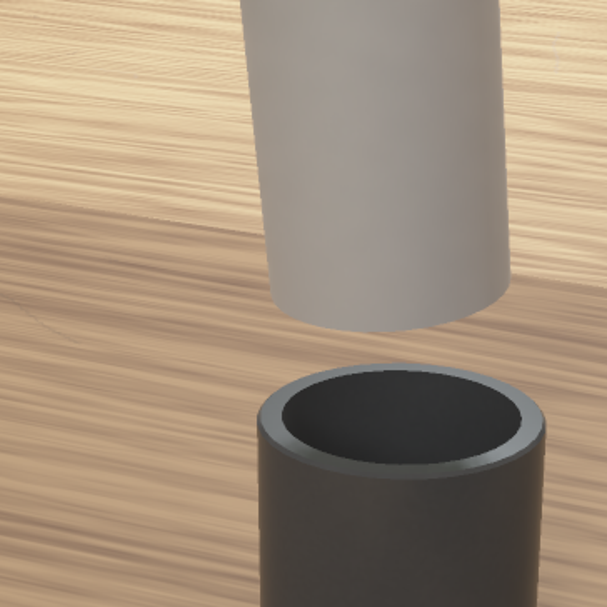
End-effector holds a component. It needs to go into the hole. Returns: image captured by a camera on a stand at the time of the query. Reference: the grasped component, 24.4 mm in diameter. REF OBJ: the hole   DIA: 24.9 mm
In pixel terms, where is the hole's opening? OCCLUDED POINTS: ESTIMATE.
[401, 415]

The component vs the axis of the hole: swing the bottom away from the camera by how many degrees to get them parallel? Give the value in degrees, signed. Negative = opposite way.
-3

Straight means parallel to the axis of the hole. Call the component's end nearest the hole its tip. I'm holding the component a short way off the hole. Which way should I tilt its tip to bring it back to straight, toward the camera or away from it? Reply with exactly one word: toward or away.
toward

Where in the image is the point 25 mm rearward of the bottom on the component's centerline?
[372, 37]

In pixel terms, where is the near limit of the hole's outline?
[401, 464]

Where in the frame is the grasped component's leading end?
[390, 282]

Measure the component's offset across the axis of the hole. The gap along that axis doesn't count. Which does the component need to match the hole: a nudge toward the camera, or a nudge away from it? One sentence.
It needs a nudge toward the camera.

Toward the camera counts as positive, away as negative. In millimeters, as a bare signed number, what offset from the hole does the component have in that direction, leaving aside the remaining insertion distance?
-2

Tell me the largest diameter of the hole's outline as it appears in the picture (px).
239 px

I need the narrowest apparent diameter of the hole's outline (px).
94 px

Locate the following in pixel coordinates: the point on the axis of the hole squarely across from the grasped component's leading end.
[404, 289]

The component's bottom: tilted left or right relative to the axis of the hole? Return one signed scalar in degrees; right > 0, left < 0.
5

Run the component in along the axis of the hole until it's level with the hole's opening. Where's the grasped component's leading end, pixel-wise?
[388, 408]

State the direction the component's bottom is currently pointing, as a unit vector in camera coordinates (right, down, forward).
[0.05, 0.85, 0.52]

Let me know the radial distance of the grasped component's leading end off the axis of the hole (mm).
2 mm
